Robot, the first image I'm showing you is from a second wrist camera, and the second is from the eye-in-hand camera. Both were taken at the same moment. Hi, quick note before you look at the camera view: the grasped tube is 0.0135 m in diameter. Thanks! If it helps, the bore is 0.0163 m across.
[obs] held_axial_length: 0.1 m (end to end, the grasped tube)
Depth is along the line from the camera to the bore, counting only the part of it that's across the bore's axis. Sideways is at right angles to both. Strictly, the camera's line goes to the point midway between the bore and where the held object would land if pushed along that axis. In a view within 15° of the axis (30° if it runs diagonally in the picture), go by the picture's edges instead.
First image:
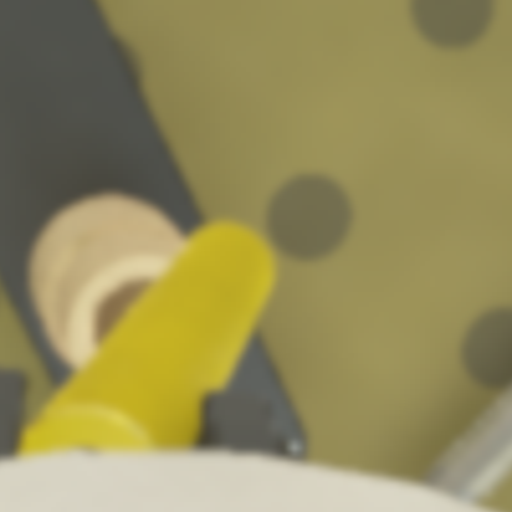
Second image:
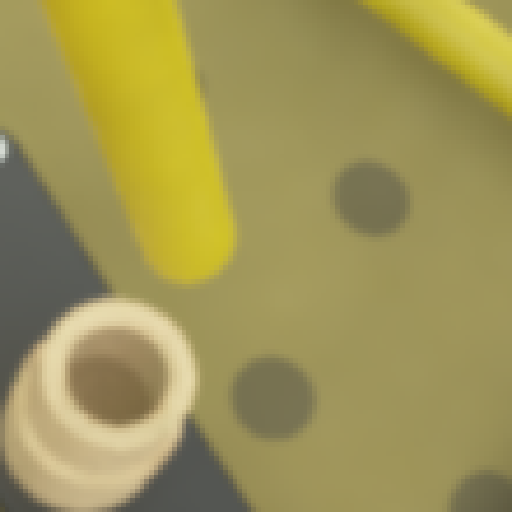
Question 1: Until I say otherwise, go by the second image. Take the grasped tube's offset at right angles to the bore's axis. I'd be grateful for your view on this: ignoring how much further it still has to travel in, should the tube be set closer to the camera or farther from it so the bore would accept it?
closer
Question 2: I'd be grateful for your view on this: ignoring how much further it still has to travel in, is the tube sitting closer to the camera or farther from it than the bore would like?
farther
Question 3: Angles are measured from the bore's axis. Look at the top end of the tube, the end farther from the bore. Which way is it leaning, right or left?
Left
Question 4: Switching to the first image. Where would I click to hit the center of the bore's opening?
(145, 330)
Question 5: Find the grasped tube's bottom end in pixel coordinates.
(226, 269)
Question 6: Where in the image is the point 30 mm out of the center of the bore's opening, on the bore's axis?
(181, 387)
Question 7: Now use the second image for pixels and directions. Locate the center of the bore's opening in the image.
(118, 373)
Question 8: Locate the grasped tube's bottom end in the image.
(188, 239)
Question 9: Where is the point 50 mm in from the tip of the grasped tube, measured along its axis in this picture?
(135, 80)
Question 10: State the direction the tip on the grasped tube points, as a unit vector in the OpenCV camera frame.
[0.21, 0.51, 0.83]
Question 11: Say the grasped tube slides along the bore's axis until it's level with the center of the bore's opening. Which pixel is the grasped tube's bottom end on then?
(161, 285)
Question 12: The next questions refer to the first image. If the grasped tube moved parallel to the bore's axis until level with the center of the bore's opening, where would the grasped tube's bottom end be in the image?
(199, 241)
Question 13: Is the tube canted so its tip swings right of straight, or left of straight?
Right
